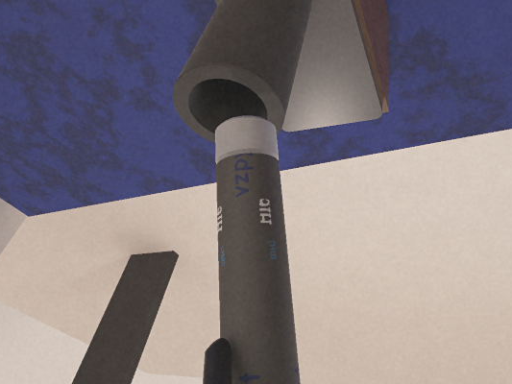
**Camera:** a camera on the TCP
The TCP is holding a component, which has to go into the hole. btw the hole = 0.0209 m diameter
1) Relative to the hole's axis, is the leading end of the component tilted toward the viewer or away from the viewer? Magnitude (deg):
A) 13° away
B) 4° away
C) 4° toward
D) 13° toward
D
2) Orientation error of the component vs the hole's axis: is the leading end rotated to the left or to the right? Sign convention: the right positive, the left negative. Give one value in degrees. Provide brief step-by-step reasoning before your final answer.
Leading end at (245, 127)
50 mm back along its center line: (260, 378)
If it were straight, that would be at (166, 367)
The difference has a component of 102.2 px to the right
At about 6.08 px/mm, that's 102.2 / 6.08 = 16.8 mm
Its rear end leans asin(16.8 / 50) = 20° that way, so its leading end points to the left
So: -20
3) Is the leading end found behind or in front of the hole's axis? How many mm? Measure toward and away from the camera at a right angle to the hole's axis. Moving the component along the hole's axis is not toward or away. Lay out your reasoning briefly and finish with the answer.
Leading end at (245, 127), hole at (227, 110)
Gap along the axis ≈ 9.2 mm
Pushed straight in, it lands at (254, 101)
Its miss has a component of 17.9 px toward the viewer
Scale that way ≈ 2.79 px/mm
Offset = 17.9 / 2.79 = 6.4 mm
So: 6.4 mm in front
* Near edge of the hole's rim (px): (237, 82)
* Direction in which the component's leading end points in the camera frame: [-0.09, -0.90, 0.43]
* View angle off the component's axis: 63°
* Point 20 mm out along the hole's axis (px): (204, 171)
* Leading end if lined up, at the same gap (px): (217, 136)
